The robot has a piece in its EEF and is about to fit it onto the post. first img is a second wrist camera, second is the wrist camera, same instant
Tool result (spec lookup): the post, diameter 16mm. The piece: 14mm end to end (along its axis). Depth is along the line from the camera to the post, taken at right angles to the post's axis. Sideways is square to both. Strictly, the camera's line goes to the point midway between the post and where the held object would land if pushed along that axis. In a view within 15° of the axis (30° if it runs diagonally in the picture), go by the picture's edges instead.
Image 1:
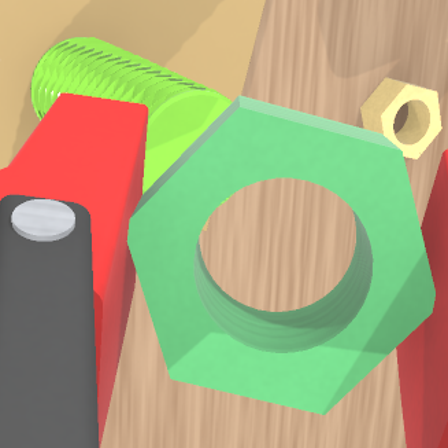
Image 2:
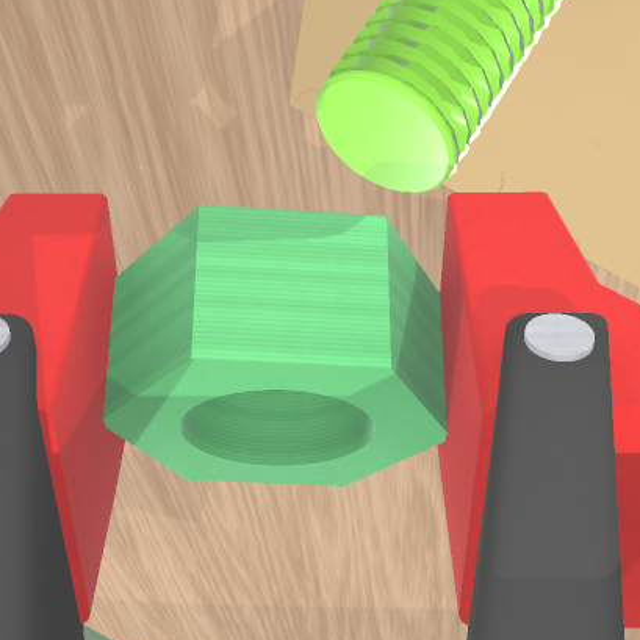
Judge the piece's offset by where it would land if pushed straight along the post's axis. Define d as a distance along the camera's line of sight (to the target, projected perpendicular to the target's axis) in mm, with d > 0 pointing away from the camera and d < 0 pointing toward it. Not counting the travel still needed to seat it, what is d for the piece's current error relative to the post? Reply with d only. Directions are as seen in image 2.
-3.1
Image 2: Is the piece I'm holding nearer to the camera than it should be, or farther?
It's nearer than it should be.
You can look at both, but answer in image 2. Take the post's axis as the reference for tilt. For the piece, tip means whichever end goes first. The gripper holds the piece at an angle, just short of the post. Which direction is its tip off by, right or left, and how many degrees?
Left, 29 degrees
